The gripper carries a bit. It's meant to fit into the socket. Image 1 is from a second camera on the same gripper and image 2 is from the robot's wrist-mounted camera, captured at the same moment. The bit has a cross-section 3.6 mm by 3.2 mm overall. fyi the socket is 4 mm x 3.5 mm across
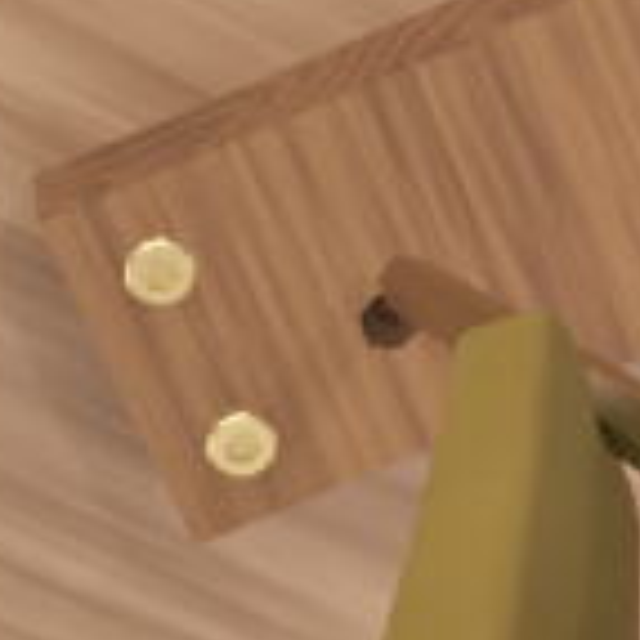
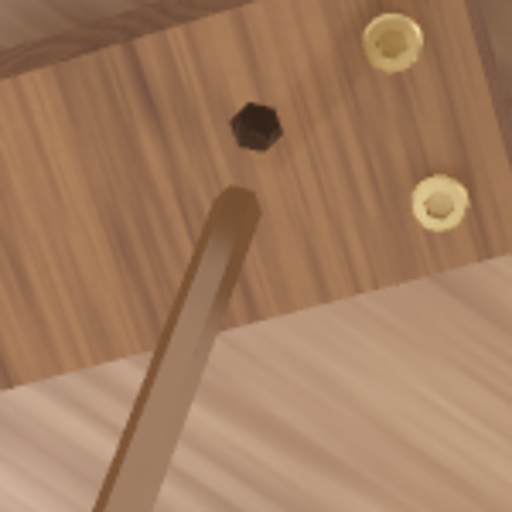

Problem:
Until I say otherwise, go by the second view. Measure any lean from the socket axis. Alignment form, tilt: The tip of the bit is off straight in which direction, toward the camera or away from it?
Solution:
The tip is off straight by 14° toward the camera.
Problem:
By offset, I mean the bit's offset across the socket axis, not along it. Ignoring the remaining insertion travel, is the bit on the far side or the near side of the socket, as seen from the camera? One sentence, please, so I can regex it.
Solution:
It is on the far side.
